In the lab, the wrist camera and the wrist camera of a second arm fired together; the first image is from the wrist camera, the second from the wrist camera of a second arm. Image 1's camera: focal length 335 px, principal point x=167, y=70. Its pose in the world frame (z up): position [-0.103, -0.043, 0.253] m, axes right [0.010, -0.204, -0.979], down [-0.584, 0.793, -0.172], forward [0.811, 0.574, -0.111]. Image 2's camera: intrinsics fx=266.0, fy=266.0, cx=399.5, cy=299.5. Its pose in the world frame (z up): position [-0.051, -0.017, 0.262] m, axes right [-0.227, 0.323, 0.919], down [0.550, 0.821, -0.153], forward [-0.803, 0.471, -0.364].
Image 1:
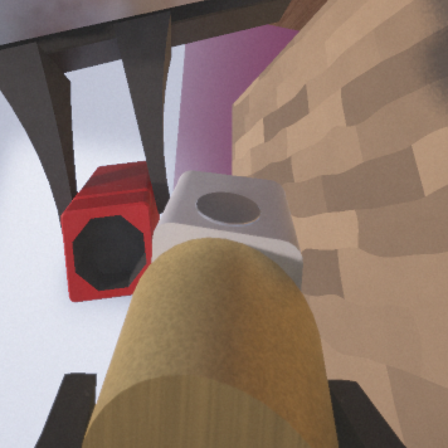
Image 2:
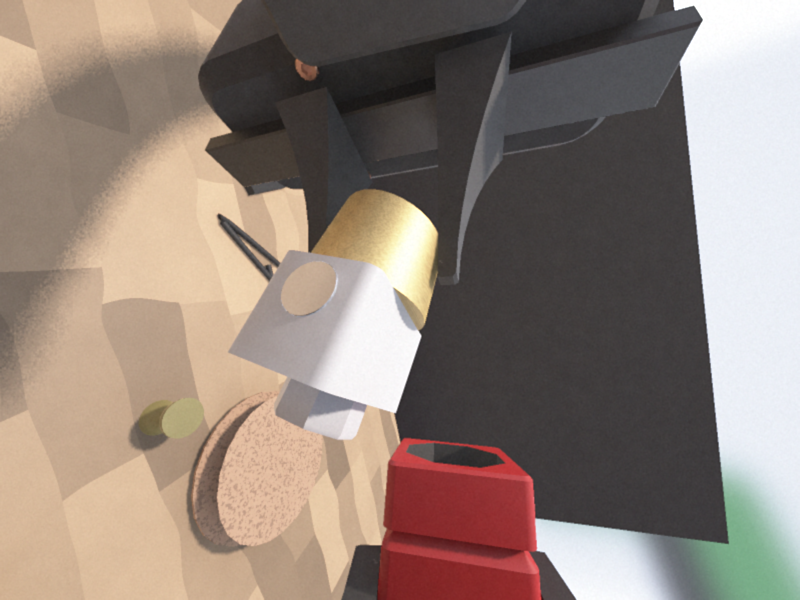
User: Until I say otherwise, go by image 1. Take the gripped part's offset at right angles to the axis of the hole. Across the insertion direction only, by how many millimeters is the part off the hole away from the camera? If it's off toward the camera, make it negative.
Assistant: -1.8 mm

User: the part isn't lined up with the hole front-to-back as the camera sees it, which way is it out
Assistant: forward, toward the camera

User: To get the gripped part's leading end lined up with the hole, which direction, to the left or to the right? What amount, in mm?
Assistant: 22.1 mm left

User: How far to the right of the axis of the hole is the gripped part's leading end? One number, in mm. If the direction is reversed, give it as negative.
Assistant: 22.1

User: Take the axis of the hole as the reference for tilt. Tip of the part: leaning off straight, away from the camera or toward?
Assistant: Toward

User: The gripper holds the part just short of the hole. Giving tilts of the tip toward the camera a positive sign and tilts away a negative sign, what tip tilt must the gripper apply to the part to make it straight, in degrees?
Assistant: -7°

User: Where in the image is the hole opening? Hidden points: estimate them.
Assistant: x=109, y=252

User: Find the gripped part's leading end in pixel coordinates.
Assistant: x=227, y=242

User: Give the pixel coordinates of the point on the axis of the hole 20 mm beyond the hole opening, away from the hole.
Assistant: x=85, y=331

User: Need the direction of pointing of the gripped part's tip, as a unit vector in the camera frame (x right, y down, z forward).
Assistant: [0.22, -0.09, 0.97]

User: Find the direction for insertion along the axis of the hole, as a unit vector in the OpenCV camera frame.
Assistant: [-0.02, 0.04, 1.00]

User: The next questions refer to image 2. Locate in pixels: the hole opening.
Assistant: x=453, y=453

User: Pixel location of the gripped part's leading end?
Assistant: x=312, y=424

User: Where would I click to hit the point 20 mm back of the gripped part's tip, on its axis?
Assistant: x=361, y=313

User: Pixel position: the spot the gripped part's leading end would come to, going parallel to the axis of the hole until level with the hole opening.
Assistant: x=310, y=437

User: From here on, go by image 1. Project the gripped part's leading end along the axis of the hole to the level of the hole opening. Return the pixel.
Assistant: x=225, y=237
